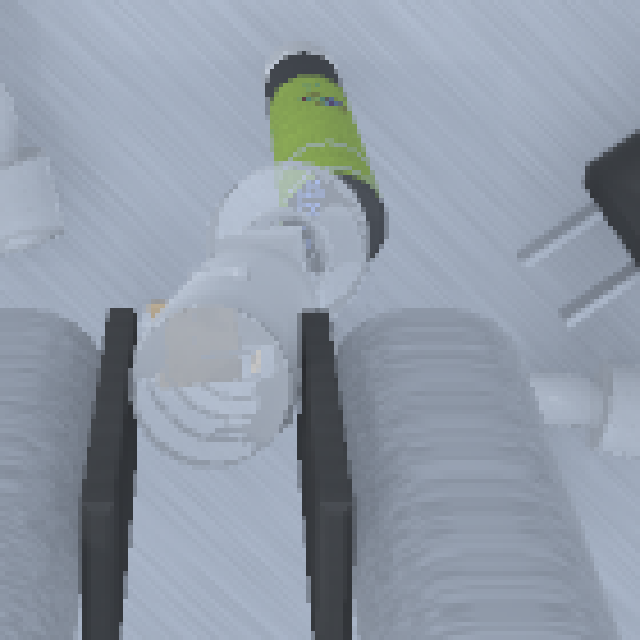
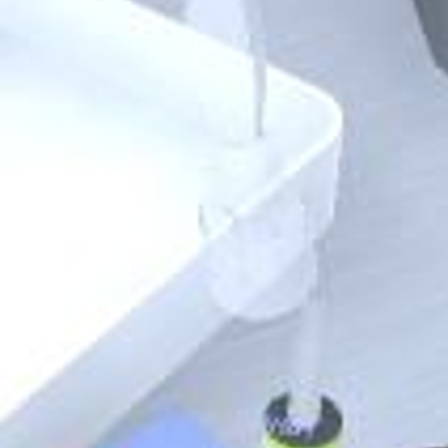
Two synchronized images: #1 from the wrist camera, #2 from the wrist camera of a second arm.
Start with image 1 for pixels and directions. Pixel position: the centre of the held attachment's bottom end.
[292, 237]
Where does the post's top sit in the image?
[349, 286]
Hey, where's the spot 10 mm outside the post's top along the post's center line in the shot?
[356, 313]
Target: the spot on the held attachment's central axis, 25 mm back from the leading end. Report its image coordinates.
[279, 261]
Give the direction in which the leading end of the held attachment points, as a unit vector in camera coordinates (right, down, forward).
[0.05, -0.03, 1.00]
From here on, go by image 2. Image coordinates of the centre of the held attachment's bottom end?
[264, 282]
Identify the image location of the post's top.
[316, 289]
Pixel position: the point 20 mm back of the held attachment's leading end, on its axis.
[247, 177]
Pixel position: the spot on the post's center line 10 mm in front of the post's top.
[321, 237]
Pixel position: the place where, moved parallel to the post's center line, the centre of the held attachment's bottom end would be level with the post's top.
[262, 304]
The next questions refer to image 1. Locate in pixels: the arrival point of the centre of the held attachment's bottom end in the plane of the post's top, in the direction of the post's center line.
[291, 227]
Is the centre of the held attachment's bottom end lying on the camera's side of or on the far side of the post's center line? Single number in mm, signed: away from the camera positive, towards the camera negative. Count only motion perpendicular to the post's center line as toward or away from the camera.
-7.5
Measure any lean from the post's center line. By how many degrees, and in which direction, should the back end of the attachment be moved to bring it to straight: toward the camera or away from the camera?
10°, away from the camera
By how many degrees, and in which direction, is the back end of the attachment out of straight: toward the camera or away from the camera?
10°, toward the camera
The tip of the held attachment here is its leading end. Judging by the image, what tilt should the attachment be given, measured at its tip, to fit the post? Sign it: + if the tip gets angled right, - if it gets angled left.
-3°
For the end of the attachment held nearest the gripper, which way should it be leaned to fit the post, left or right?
right
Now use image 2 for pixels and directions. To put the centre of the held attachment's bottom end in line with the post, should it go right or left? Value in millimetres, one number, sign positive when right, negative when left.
7.9
